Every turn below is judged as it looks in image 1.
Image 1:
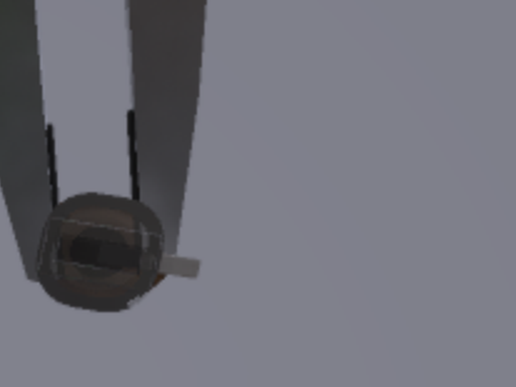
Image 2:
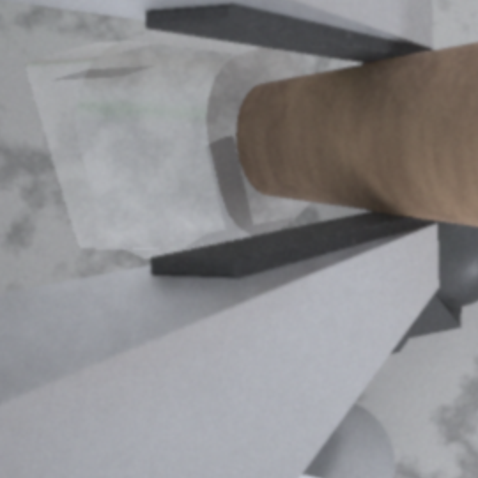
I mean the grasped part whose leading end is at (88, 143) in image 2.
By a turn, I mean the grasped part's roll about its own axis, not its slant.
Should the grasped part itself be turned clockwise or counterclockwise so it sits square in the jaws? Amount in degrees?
counterclockwise, 17°
